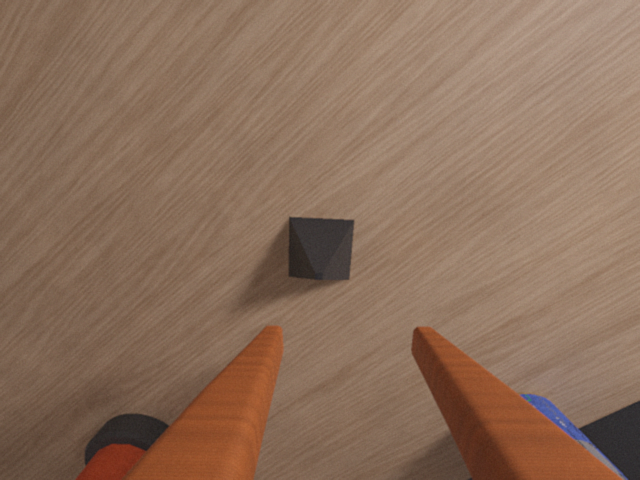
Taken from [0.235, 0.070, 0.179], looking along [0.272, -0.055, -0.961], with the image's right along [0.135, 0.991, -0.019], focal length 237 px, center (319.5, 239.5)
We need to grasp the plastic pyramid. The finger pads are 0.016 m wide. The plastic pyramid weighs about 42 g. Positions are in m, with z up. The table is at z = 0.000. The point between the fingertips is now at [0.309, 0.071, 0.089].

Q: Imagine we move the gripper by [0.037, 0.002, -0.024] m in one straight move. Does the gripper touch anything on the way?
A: No.

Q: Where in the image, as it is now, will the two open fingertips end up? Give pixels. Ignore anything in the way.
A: [304, 363] and [403, 364]

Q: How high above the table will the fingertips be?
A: 0.065 m

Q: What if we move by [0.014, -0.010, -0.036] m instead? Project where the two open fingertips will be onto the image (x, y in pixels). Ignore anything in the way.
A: [281, 320] and [375, 321]

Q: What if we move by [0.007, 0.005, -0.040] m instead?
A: [303, 304] and [397, 304]

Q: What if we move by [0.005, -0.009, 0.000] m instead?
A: [266, 350] and [392, 351]

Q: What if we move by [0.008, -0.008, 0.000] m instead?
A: [268, 354] and [394, 355]

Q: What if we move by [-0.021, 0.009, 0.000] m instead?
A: [295, 295] and [432, 295]

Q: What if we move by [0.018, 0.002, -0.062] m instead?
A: [304, 301] and [384, 301]

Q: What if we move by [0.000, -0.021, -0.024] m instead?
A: [252, 313] and [357, 313]

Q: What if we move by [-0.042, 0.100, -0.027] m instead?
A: [477, 209] and [598, 209]
